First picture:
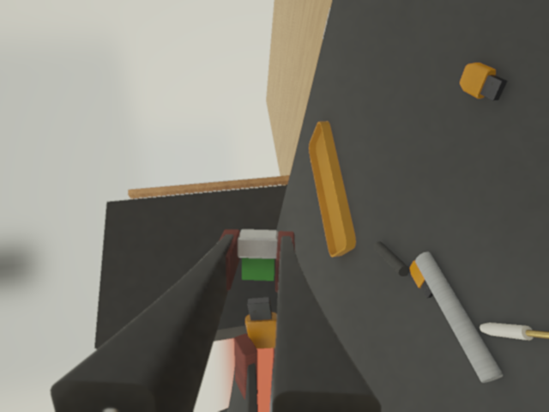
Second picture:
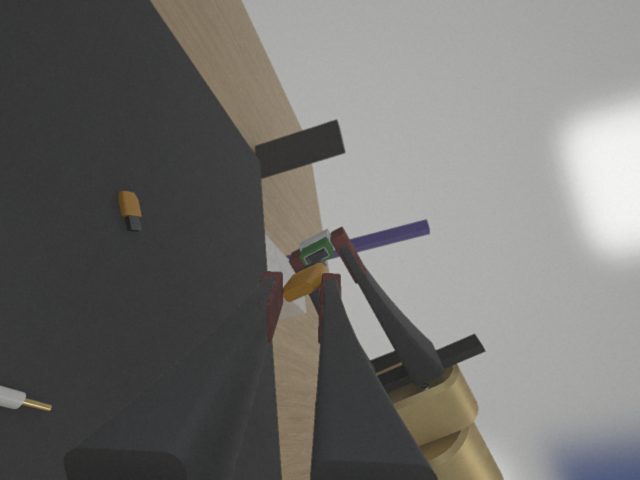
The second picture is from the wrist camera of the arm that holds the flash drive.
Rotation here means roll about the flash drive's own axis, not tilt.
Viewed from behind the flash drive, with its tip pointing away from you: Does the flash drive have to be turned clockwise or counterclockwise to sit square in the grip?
clockwise

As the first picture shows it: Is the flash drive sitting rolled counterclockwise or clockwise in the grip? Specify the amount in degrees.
30 deg clockwise

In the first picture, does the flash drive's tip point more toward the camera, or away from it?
toward
